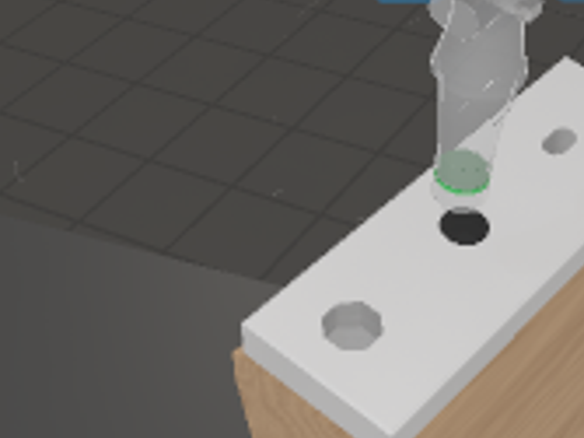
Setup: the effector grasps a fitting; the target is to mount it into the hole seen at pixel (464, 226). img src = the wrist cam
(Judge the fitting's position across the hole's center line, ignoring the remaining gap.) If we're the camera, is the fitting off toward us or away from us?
toward us
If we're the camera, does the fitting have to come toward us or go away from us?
away from us
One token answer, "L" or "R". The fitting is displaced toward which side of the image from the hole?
L
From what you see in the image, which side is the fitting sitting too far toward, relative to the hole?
The left
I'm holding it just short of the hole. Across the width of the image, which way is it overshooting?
To the left.
